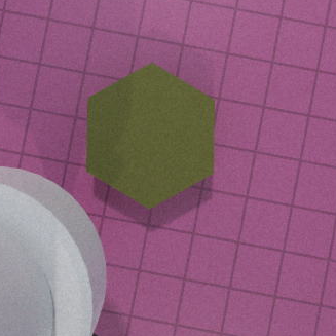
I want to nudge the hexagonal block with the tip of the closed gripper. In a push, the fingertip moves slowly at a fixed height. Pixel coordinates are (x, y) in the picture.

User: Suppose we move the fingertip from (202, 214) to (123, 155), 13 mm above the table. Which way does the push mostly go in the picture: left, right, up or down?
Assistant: left

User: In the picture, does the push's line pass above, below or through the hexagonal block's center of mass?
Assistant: Below it

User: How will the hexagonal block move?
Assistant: It slides, and turns clockwise by about 35° (seen from above).
